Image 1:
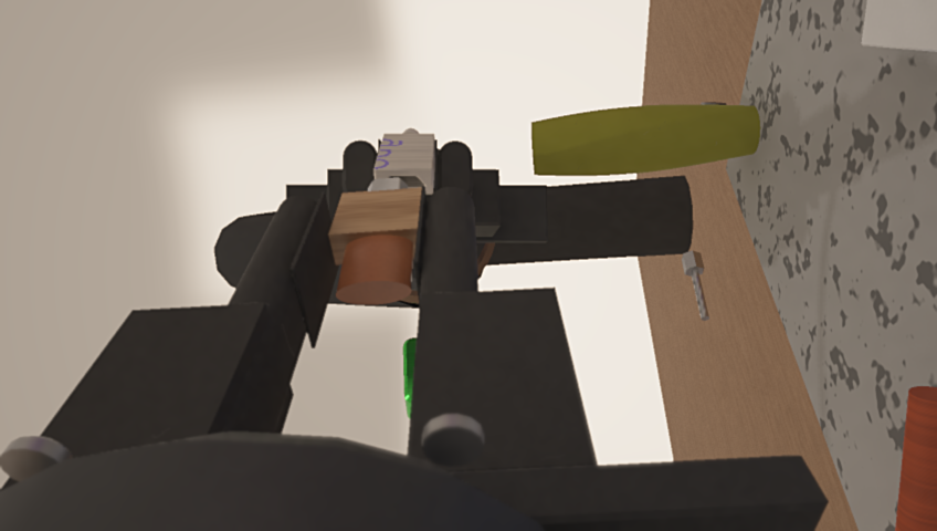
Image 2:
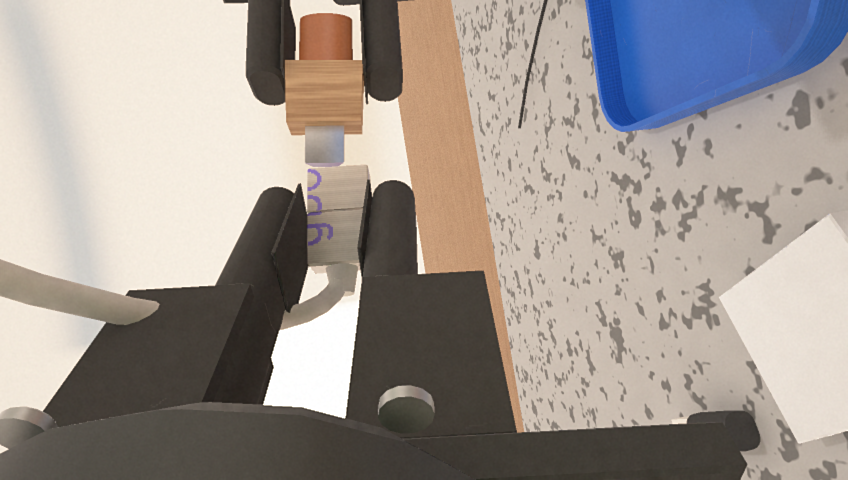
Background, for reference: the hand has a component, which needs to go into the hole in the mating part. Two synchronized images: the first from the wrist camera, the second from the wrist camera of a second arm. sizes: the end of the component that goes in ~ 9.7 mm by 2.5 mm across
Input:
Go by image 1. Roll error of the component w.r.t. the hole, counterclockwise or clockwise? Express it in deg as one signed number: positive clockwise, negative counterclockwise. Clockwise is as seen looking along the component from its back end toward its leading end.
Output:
-3.2
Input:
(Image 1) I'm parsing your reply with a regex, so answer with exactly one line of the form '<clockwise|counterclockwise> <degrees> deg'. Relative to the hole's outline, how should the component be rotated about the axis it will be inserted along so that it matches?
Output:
clockwise 3.2 deg
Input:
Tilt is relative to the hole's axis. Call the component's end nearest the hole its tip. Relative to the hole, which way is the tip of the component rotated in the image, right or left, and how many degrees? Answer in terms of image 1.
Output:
Left, 2.4 degrees
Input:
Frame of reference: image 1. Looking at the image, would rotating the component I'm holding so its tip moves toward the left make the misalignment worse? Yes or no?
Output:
Yes
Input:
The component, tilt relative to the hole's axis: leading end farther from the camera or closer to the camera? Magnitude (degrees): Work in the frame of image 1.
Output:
Closer, 2.3°
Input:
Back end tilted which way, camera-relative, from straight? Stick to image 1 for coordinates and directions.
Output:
Away from the camera.
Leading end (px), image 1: (387, 182)
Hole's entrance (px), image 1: (403, 182)
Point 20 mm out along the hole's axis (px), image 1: (397, 222)
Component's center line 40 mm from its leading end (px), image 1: (374, 286)
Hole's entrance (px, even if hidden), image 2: (339, 172)
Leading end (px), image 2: (325, 164)
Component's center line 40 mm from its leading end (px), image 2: (326, 26)
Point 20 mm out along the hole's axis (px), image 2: (337, 101)
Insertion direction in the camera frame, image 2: [0.08, 0.94, -0.32]
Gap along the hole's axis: 2.9 mm
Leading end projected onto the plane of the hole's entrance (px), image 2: (325, 175)
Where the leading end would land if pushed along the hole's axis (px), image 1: (388, 177)
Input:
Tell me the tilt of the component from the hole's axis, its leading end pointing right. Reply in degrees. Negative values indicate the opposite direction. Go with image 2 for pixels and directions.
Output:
-1.4
